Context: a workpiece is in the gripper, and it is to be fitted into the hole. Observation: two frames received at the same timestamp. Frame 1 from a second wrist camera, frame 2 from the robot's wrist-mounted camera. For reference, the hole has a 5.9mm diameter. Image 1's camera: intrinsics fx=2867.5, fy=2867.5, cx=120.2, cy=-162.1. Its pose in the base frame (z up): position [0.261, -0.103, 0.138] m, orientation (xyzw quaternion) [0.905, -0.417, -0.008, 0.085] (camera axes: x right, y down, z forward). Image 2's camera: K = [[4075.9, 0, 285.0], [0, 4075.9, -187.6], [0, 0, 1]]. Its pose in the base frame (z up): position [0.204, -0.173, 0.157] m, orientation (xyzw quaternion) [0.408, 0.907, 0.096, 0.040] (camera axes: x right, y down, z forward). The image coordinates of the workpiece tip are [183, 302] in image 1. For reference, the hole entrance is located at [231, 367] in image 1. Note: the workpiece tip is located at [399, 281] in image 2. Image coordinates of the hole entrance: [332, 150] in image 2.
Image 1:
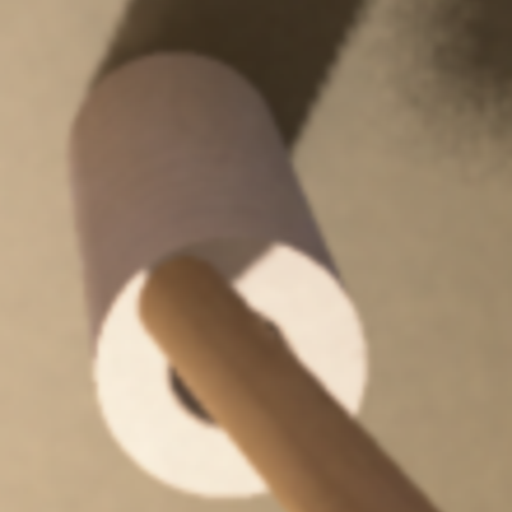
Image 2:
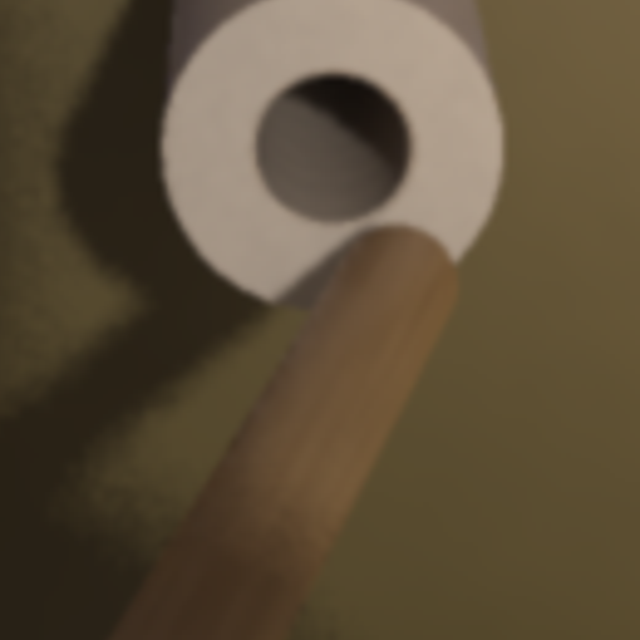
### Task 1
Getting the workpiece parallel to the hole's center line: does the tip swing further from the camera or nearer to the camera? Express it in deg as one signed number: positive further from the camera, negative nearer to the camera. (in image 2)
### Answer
-2
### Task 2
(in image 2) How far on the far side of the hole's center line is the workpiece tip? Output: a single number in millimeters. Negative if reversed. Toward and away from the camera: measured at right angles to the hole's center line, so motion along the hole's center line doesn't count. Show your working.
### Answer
Image 2: tip at [399, 281], hole at [332, 150]
Image 1: tip at [183, 302], hole at [231, 367]
Let g be the gap along the axis, d the offset away from image 2's camera, and s the offset to the right in image 2
s ≈ 2.1 mm
In image 2 it looks 4.9 mm out along the axis: 0.29 g + 0.96 d - 0.02 s = 4.9
In image 1 it looks -3.4 mm out along the axis: 0.35 g - 0.92 d - 0.15 s = -3.4
Solving: g = 2.6 mm, d = 4.4 mm
Final answer: 4.4
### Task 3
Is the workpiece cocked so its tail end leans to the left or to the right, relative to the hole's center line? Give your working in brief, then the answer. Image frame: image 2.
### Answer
Tip at [399, 281]
30 mm back along its center line: [232, 580]
If it were straight, that would be at [433, 603]
The difference has a component of 199.0 px to the left
At about 33.66 px/mm, that's 199.0 / 33.66 = 5.9 mm
Its tail end leans asin(5.9 / 30) = 11° that way, so its tip points to the right
Final answer: left
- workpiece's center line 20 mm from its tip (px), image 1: [325, 469]
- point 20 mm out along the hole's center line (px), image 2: [343, 326]
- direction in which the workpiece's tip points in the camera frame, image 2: [0.19, -0.19, 0.96]
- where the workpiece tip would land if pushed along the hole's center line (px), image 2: [397, 257]
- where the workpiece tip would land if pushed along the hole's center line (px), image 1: [178, 283]
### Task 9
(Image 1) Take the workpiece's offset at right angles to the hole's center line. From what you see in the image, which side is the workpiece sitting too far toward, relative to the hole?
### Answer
The left
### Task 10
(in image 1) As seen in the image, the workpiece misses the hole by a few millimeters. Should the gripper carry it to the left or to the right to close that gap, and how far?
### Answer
To the right, 1.4 mm
